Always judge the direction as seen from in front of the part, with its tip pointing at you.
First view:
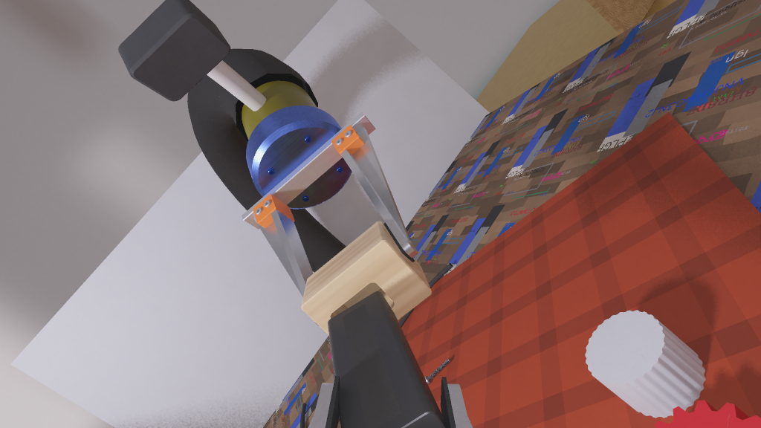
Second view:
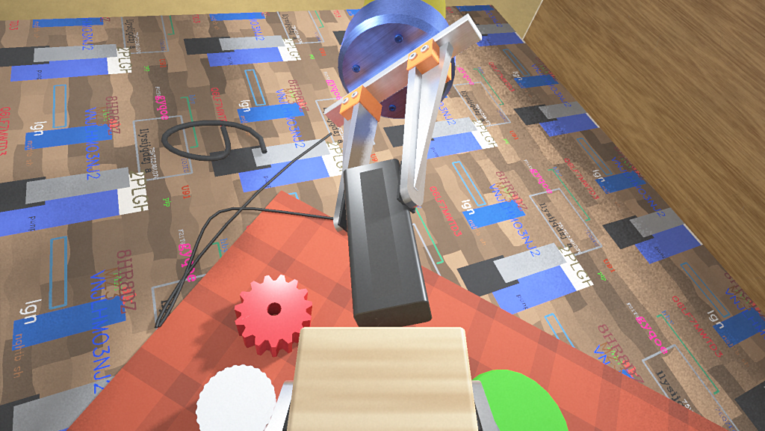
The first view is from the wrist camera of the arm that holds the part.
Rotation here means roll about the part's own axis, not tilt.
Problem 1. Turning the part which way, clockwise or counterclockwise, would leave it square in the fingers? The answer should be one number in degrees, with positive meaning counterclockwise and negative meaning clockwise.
29

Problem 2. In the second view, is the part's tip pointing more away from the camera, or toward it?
Toward

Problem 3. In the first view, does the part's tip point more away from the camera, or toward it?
Away
